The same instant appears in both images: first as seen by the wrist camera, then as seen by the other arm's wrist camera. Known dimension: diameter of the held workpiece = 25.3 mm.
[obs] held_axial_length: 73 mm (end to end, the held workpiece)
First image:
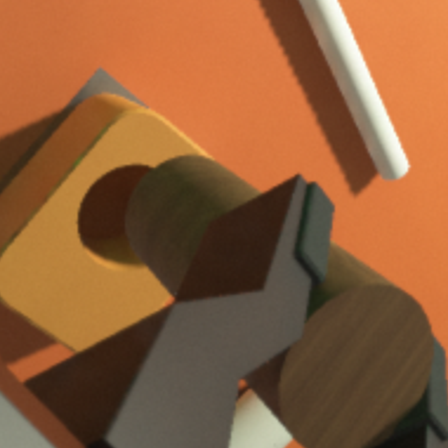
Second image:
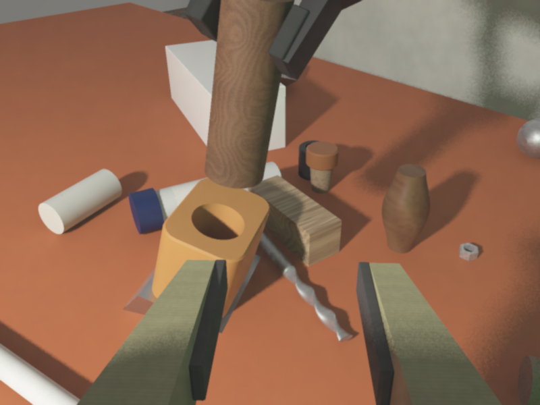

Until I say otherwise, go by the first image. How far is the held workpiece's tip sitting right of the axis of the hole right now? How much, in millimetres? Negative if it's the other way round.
3.1
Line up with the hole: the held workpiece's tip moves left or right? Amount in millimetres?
Left, 3.1 mm
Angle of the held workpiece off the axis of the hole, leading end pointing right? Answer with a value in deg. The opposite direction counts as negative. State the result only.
-4
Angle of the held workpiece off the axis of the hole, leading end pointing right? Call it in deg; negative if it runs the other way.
-4
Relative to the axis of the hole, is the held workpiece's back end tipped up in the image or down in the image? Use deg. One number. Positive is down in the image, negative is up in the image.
6
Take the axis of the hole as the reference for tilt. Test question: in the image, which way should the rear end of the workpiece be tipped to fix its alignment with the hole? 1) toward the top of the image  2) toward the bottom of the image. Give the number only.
1
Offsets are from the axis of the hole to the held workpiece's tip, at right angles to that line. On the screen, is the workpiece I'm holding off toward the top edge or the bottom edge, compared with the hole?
top
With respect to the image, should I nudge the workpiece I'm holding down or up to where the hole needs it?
down
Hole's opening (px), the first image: (132, 217)
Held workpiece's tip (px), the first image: (184, 213)
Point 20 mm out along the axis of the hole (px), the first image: (151, 236)
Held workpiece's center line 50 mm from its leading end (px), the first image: (288, 306)
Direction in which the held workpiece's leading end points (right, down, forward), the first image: [-0.50, -0.12, 0.86]
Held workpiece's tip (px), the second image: (234, 172)
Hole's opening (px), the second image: (218, 221)
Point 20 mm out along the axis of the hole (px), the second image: (226, 189)
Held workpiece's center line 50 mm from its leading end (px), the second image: (249, 57)
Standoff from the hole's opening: 36.0 mm
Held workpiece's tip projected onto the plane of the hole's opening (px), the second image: (217, 233)
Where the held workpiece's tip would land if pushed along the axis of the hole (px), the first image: (144, 182)
